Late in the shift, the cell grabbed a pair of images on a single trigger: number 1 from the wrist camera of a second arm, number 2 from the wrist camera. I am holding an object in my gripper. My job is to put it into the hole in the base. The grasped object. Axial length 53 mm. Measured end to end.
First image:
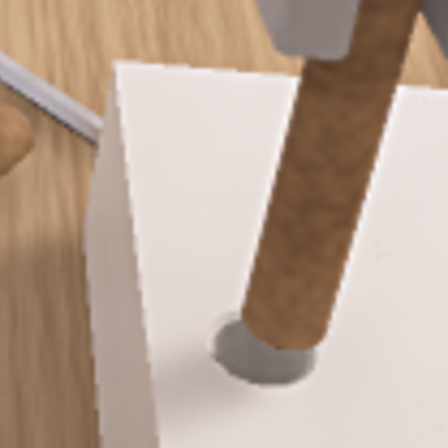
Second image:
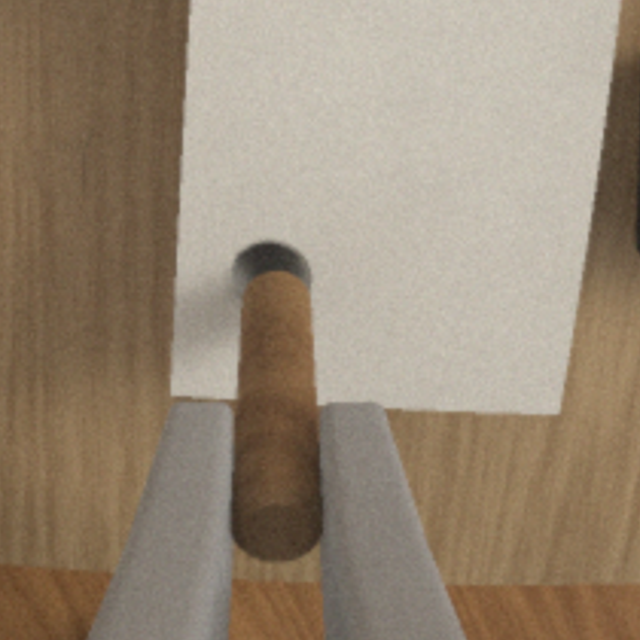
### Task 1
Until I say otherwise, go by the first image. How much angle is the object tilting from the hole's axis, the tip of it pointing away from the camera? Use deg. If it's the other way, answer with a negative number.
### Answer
0
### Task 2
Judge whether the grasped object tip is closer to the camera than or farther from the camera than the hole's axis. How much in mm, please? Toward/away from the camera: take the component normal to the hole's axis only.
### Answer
Closer, 0.6 mm
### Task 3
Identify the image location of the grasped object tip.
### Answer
[281, 329]
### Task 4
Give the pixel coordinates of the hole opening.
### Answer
[261, 346]
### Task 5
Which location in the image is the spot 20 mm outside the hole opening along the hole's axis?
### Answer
[301, 195]
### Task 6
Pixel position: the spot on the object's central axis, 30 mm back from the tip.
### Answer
[346, 89]
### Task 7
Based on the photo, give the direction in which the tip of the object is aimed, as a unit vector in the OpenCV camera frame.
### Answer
[-0.13, 0.84, 0.53]
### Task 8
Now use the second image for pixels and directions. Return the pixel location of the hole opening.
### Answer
[267, 279]
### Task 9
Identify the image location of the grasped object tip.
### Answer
[276, 298]
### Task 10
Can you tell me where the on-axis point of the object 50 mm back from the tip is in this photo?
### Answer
[276, 514]
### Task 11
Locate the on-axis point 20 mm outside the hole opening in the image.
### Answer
[266, 348]
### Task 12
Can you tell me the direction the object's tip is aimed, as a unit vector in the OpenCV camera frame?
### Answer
[0.00, -0.25, 0.97]
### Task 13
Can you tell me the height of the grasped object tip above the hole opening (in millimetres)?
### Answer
3.5 mm
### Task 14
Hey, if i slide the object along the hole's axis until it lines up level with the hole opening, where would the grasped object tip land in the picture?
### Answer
[276, 287]
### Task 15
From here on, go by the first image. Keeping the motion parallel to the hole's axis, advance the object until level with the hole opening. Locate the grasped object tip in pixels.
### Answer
[274, 354]
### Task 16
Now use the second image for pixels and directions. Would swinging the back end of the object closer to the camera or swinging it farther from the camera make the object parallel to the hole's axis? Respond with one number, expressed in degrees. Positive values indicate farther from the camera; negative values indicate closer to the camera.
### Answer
0
